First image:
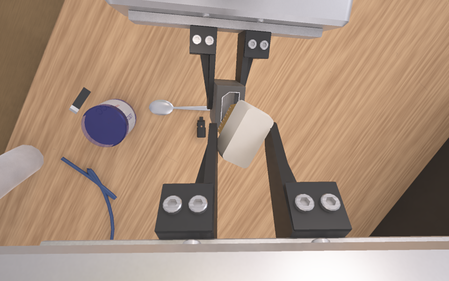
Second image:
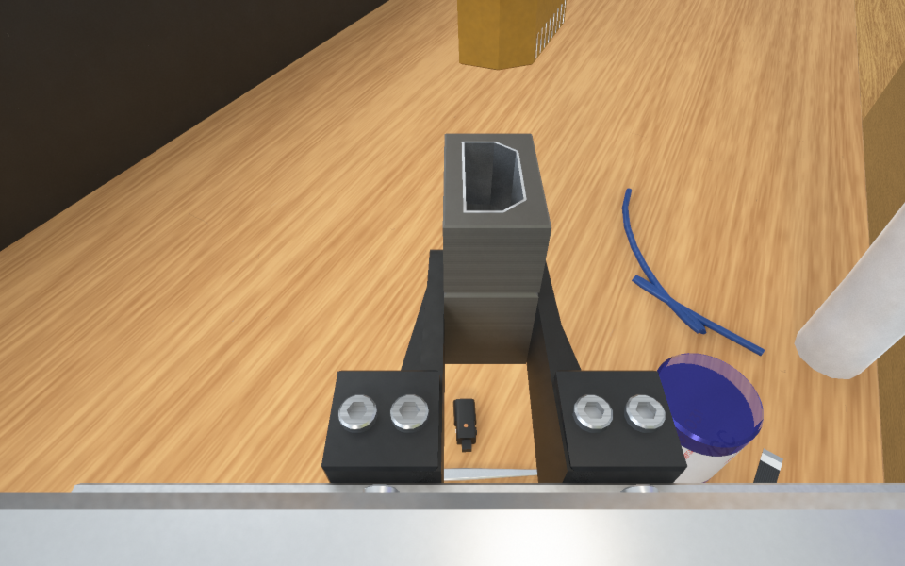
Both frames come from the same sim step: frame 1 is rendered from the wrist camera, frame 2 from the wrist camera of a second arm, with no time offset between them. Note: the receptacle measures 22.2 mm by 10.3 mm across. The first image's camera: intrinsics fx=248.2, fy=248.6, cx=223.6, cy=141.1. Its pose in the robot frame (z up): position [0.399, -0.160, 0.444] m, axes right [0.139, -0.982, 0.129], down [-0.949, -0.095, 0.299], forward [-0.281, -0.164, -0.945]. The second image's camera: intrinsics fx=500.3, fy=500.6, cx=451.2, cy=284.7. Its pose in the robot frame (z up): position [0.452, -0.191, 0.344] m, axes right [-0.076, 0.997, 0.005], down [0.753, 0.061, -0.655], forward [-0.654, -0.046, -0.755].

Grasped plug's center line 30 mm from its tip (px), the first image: [245, 136]
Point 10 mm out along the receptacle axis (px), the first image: [232, 113]

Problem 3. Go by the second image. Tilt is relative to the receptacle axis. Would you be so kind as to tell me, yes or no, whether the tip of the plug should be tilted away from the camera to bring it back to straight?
No

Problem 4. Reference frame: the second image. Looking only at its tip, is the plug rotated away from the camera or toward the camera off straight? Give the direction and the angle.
Away from the camera, 2°

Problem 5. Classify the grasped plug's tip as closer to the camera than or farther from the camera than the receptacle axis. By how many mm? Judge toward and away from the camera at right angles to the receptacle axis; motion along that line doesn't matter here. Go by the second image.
Farther, 1.4 mm

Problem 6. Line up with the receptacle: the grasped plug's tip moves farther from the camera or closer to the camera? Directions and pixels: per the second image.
Closer
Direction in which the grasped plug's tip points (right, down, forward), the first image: [-0.18, -0.31, 0.93]
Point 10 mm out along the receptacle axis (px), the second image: [495, 125]
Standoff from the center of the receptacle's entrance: 24.0 mm

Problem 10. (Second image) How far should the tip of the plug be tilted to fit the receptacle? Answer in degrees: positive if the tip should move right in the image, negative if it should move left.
-2°

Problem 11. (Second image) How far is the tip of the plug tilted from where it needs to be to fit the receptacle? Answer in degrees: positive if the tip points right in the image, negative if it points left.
+2°
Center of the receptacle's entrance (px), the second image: [492, 174]
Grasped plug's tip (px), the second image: [518, 38]
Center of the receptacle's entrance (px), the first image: [229, 109]
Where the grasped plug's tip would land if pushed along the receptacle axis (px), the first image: [225, 111]
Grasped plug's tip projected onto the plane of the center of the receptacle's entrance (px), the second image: [505, 170]

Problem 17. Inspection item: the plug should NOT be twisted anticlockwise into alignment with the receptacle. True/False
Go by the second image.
False

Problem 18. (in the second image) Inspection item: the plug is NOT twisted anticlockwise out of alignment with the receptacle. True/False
True
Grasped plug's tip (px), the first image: [231, 121]
